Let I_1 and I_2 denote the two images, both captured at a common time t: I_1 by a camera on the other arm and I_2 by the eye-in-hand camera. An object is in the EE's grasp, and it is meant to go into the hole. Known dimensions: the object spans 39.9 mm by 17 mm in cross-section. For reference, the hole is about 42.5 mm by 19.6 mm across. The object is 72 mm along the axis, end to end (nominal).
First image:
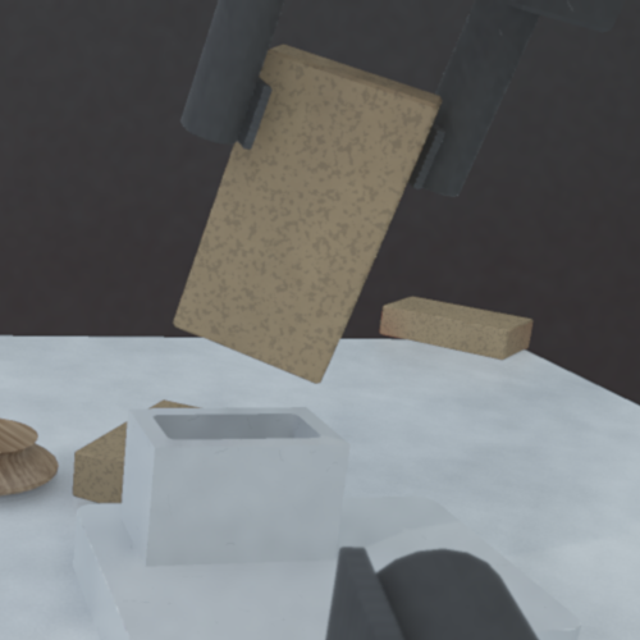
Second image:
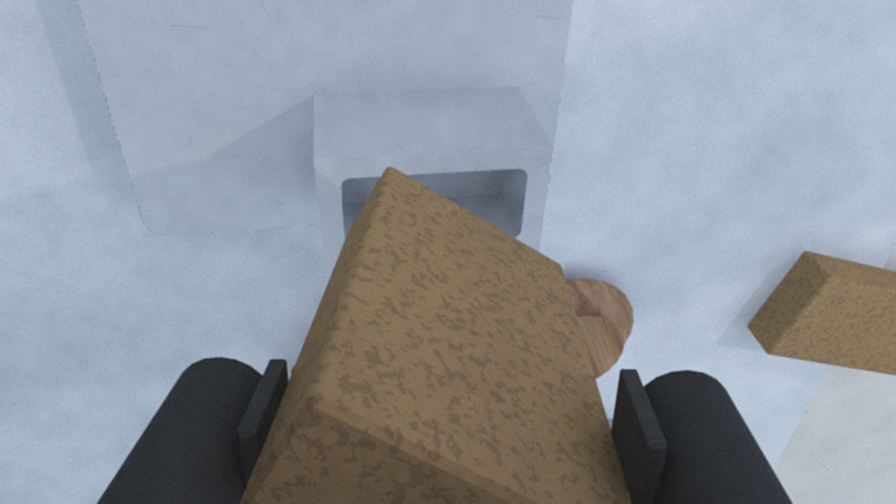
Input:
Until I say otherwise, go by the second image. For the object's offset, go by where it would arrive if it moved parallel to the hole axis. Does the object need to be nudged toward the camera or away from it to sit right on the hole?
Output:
Away from it
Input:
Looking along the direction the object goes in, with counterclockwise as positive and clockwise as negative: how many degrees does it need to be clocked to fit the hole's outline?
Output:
30.7°
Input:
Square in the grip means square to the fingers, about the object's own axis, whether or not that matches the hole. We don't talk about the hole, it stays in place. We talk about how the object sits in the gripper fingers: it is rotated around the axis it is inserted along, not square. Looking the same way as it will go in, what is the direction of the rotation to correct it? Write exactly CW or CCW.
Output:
CCW
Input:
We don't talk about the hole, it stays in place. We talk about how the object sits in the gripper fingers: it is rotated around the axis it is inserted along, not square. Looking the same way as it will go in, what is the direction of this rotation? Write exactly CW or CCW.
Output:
CW
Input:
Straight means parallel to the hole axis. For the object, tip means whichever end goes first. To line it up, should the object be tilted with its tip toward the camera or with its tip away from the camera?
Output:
Tilt it 14.4° with its tip toward the camera.
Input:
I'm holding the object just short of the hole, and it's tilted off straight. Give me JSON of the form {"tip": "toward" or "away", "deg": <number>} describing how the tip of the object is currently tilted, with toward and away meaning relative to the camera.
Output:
{"tip": "away", "deg": 14.4}
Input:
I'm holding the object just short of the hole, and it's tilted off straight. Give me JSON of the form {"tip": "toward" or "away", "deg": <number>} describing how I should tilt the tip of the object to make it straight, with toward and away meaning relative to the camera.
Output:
{"tip": "toward", "deg": 14.4}
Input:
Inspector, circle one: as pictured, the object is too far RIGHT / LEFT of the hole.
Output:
Right
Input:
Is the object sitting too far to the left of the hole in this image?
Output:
No
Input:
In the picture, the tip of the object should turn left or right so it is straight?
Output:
left
